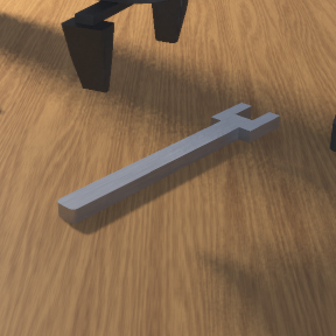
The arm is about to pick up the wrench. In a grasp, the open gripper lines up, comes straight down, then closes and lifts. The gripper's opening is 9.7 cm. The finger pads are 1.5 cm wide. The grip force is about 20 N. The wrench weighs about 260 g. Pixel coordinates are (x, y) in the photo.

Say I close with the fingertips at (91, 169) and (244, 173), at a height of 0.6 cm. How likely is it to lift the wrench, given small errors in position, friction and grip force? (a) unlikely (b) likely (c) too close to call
c
